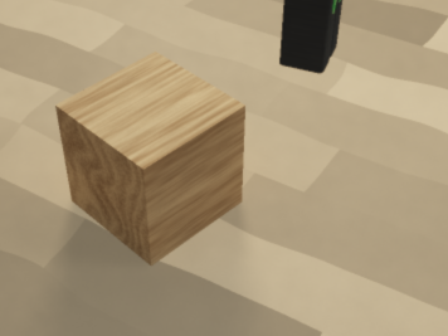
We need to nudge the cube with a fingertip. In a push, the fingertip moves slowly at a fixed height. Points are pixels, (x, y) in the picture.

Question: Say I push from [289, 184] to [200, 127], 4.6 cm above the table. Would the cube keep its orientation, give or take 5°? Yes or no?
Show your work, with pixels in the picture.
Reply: In the picture, it goes mostly left.
The center of mass is at [153, 156]. Projected to the push's height, it's at [151, 120].
The push's line passes above the center of mass.
Pushing left, above the center of mass, turns it counterclockwise.
Answer: No
